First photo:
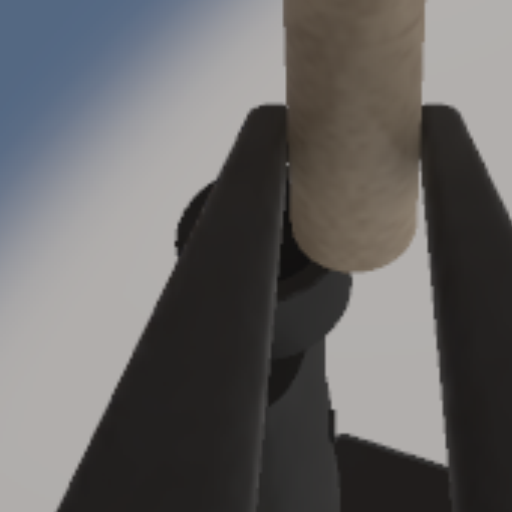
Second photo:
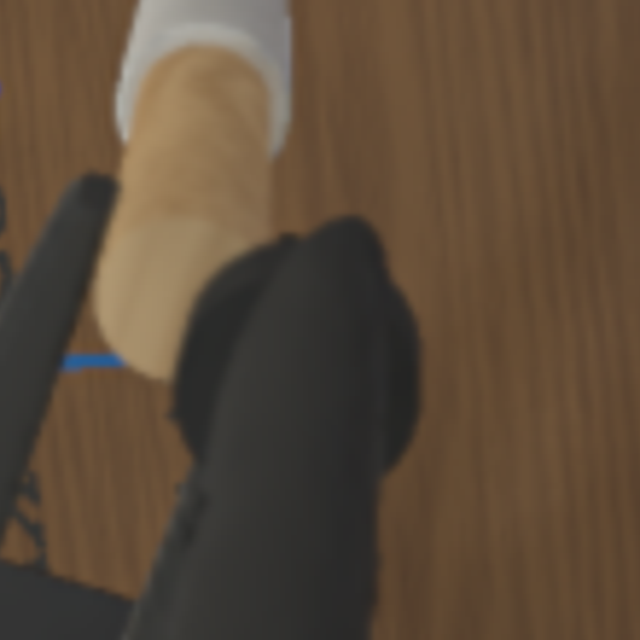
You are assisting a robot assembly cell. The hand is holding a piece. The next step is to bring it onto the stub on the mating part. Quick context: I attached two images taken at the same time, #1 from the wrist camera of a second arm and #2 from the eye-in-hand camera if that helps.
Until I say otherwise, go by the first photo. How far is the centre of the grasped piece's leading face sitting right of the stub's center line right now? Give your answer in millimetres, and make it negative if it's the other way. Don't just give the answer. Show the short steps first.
Leading end at (261, 229), stub at (354, 218)
Gap along the axis ≈ 0.7 mm
Pushed straight on, it lands at (261, 225)
Its miss has a component of 93.2 px left
Scale that way ≈ 8.76 px/mm
Offset = 93.2 / 8.76 = 10.6 mm
Final answer: -10.6
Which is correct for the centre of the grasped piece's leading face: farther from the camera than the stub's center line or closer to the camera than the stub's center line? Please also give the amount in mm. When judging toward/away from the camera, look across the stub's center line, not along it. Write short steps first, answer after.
The first photo: leading end at (261, 229), stub at (354, 218)
The second photo: leading end at (301, 351), stub at (182, 300)
Let g be the gap along the axis, d the offset away from the first photo's camera, and s the offset to the right in the first photo
s ≈ -10.6 mm
In the first photo it looks 1.1 mm out along the axis: 0.63 g - 0.78 d - 0.04 s = 1.1
In the second photo it looks 3.1 mm out along the axis: 0.33 g - 0.91 d - 0.24 s = 3.1
Solving: g = 0.6 mm, d = -0.4 mm
Final answer: Closer, 0.4 mm
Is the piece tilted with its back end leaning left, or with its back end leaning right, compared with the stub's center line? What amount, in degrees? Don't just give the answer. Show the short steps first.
Leading end at (261, 229)
50 mm back along its center line: (294, 482)
If it were straight, that would be at (275, 475)
The difference has a component of 19.0 px right
At about 7.47 px/mm, that's 19.0 / 7.47 = 2.5 mm
Its back end leans asin(2.5 / 50) = 3° that way, so its leading end points left
Final answer: Right, 3 deg
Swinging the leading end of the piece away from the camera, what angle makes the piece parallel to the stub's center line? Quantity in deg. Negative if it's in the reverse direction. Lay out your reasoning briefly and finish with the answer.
Leading end at (261, 229)
50 mm back along its center line: (294, 482)
If it were straight, that would be at (275, 475)
The difference has a component of 8.3 px closer to the camera
At about 7.37 px/mm, that's 8.3 / 7.37 = 1.1 mm
Its back end leans asin(1.1 / 50) = 1° that way, so its leading end points farther from the camera
Final answer: -1
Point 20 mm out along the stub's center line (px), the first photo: (354, 327)
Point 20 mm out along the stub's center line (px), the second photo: (172, 389)
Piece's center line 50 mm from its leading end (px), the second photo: (264, 632)
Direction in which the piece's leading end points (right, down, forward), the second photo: [0.08, -0.25, 0.96]
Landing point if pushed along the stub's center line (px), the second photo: (301, 348)
